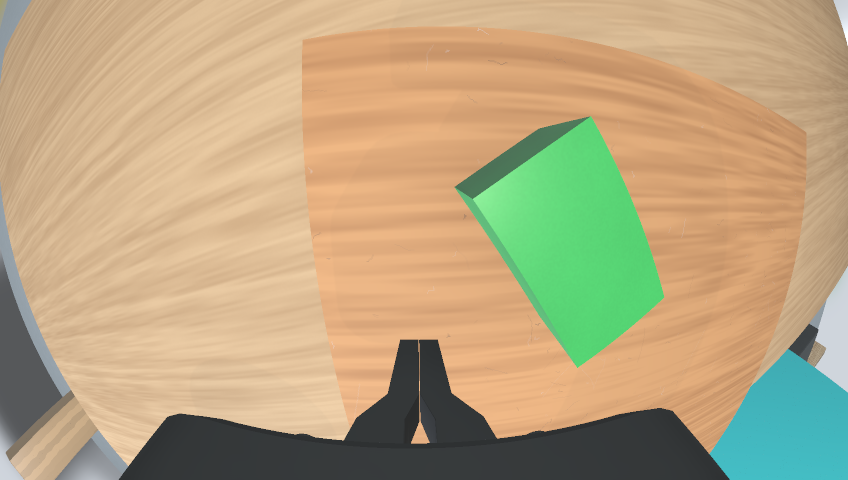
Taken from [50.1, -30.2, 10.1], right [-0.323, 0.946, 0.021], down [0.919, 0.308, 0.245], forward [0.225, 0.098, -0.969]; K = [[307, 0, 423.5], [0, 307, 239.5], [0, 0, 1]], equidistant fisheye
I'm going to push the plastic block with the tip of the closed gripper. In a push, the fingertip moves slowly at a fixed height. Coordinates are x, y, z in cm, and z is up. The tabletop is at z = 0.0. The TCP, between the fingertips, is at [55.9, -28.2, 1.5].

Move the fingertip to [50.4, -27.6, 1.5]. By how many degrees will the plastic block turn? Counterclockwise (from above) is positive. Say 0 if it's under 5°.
-26
